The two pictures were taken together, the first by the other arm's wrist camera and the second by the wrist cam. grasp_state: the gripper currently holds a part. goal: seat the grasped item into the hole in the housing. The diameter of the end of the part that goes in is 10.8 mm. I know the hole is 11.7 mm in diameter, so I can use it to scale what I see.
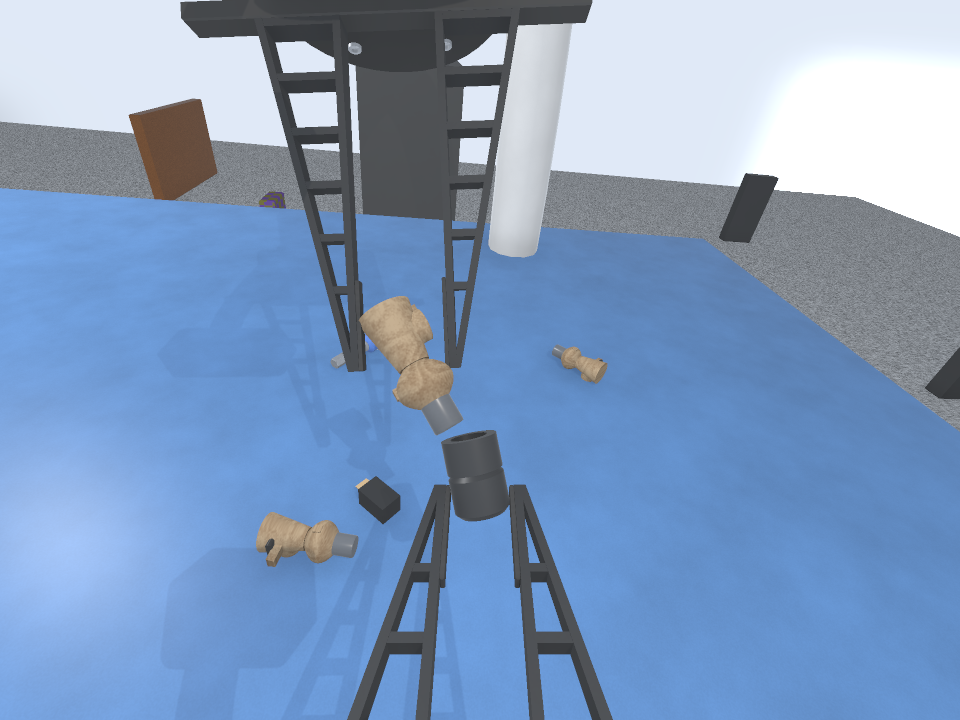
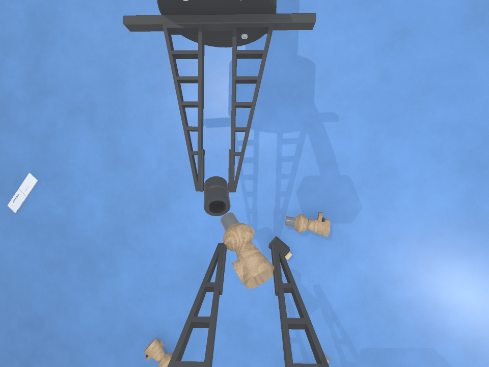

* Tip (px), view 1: [449, 427]
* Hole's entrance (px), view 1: [468, 436]
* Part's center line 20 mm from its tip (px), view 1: [420, 376]
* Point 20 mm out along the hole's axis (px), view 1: [456, 374]
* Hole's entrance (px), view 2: [217, 206]
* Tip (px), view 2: [227, 217]
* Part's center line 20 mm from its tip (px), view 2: [240, 241]
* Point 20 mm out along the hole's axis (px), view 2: [218, 230]
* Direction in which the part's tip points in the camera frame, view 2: [-0.46, -0.65, 0.61]
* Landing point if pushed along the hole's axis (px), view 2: [227, 214]
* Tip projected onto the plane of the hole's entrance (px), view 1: [451, 436]
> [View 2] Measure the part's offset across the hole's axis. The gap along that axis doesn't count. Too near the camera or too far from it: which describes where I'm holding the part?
Too far from it.
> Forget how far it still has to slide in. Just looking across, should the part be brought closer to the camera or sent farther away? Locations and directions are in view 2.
closer
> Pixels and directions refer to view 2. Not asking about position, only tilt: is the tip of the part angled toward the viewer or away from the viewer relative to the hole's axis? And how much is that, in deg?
7.7° toward
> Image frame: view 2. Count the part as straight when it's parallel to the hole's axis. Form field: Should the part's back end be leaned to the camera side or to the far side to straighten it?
The back end should be leaned 7.7° to the camera side.
